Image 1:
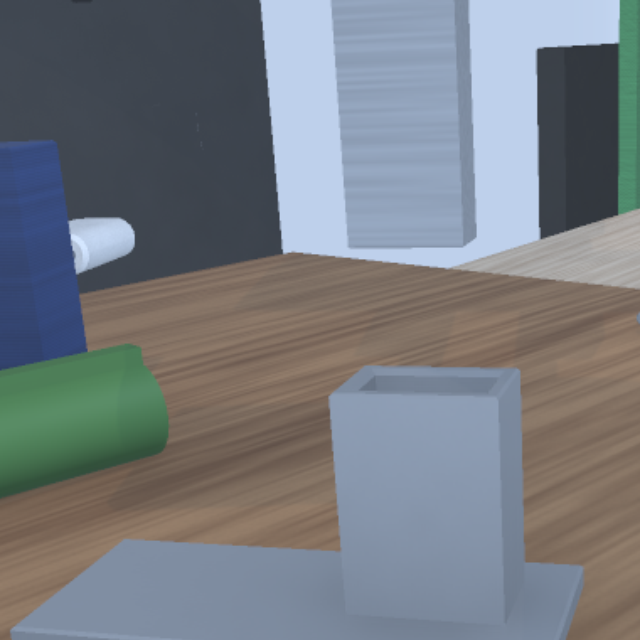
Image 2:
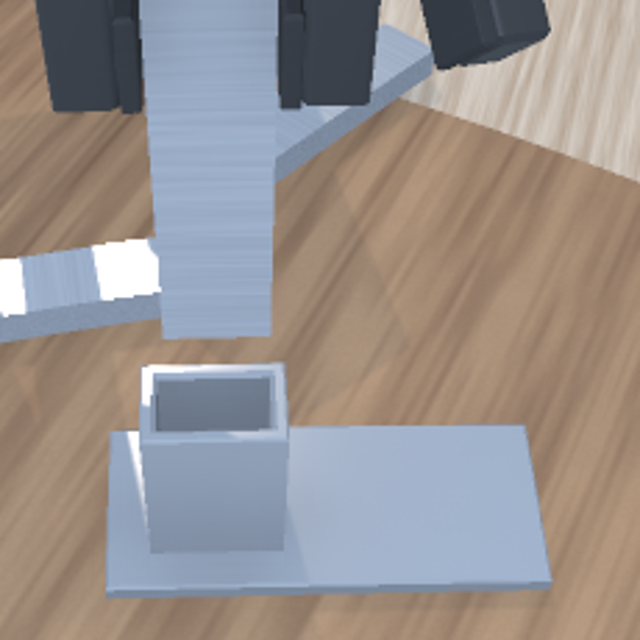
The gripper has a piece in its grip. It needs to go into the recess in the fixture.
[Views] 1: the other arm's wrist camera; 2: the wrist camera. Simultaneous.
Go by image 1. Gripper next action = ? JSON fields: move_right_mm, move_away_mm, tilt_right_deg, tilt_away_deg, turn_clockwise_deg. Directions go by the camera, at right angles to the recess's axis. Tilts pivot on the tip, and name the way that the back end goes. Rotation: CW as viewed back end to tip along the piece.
{"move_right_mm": 0.9, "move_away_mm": 0.4, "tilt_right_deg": 0, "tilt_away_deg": 0, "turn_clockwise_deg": 0}
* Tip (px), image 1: [413, 243]
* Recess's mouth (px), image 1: [426, 380]
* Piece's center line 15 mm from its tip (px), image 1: [406, 121]
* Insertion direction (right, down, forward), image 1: [0.05, 0.94, 0.34]
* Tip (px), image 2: [216, 318]
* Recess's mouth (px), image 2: [213, 400]
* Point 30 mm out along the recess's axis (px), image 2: [209, 264]
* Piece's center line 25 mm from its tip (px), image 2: [213, 189]
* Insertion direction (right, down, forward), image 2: [0.02, 0.48, 0.88]
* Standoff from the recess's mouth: 18 mm
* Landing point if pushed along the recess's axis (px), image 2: [218, 397]
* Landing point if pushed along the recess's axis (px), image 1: [420, 381]
